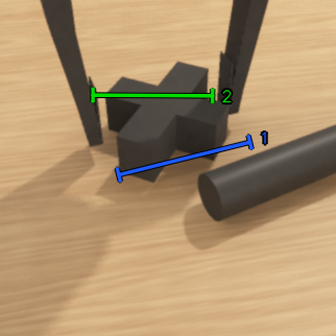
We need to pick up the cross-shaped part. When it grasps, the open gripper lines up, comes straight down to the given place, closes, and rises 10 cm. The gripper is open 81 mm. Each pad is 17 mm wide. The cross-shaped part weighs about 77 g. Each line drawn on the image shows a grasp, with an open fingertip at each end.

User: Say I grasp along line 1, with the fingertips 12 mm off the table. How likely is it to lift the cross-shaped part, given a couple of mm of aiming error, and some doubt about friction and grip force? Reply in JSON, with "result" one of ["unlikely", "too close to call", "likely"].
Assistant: {"result": "unlikely"}
